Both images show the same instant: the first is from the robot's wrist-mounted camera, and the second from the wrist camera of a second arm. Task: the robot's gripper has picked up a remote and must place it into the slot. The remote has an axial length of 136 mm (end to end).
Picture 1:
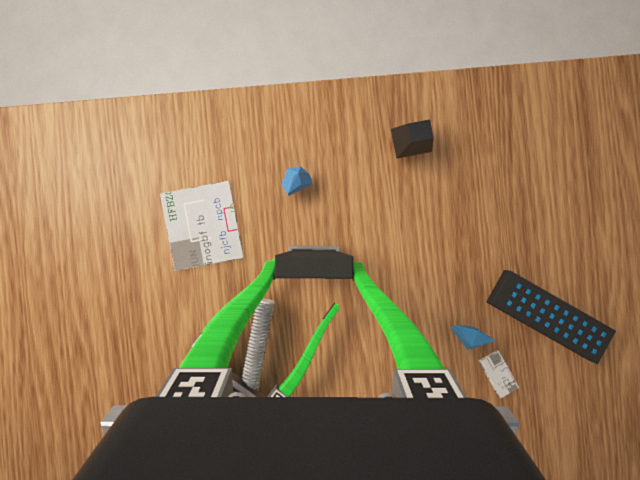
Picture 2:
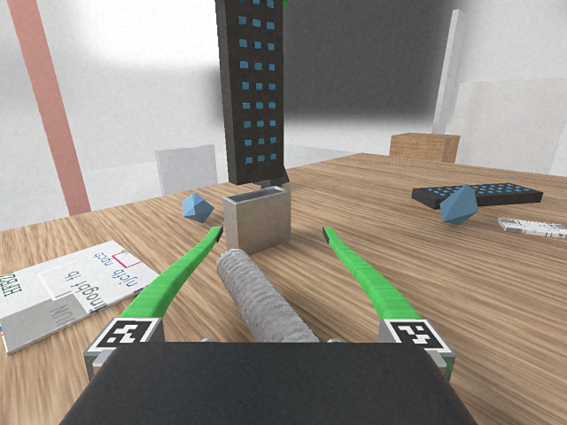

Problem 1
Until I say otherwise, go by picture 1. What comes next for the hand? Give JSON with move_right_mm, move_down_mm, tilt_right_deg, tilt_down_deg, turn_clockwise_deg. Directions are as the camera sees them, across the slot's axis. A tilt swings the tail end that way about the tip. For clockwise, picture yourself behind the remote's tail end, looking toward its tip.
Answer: {"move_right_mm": -0.1, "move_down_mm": -0.1, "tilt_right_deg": 0, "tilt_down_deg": 0, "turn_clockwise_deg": 0}
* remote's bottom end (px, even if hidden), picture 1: (314, 257)
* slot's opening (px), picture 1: (314, 256)
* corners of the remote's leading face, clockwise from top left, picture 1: (292, 251), (335, 251), (335, 262), (292, 262)
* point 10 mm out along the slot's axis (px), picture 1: (314, 256)
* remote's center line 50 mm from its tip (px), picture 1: (314, 259)
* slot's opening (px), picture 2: (257, 193)
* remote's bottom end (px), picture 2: (257, 179)
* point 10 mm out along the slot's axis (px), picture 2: (257, 181)
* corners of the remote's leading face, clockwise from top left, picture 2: (230, 182), (274, 174), (282, 176), (237, 185)
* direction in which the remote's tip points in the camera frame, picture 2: [0.01, 0.94, 0.34]
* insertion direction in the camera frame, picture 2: [0.01, 0.94, 0.35]
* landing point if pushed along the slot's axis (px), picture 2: (257, 193)
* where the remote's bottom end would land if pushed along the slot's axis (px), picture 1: (314, 256)
